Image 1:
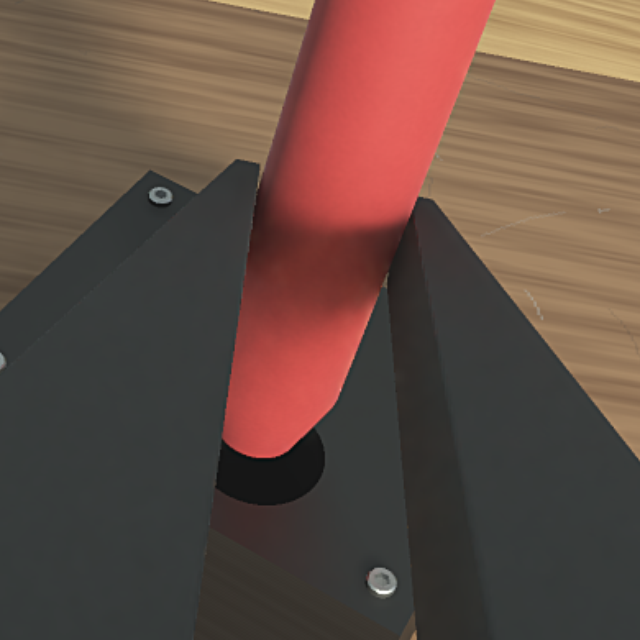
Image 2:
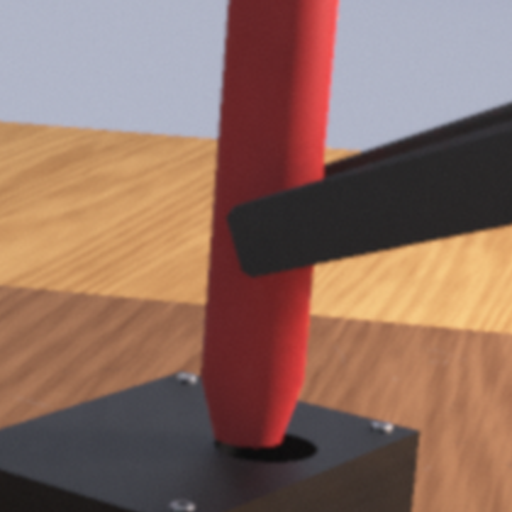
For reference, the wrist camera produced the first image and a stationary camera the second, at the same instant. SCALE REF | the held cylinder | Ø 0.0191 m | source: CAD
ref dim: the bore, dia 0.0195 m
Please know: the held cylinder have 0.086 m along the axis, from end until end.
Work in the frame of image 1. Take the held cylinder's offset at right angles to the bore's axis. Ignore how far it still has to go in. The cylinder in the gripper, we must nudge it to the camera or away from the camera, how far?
To the camera, 3 mm.
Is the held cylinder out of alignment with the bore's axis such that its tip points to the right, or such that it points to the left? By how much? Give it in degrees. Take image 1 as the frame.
Left, 3 degrees
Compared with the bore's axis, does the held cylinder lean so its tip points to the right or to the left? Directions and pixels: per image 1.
Left
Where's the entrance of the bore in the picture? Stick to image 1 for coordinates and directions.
(258, 449)
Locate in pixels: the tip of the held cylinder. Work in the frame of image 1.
(256, 422)
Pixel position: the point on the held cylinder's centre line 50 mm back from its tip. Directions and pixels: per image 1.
(346, 165)
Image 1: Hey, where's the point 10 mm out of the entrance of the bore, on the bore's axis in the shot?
(271, 403)
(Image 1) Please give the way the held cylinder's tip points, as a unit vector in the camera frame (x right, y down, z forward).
[-0.23, 0.75, 0.62]
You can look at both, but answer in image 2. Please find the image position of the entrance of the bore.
(265, 446)
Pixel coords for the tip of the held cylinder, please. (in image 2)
(246, 437)
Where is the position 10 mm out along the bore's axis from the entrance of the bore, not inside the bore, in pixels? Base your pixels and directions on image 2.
(269, 395)
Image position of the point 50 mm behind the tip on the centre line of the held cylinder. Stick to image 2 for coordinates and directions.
(269, 167)
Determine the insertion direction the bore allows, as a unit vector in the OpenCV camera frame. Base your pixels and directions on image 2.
[-0.02, 0.93, 0.36]
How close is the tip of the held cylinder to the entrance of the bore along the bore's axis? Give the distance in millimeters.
2 mm
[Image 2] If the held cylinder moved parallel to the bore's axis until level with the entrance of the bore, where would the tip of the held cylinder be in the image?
(246, 445)
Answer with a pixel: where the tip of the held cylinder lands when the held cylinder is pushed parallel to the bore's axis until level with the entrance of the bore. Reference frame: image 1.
(254, 429)
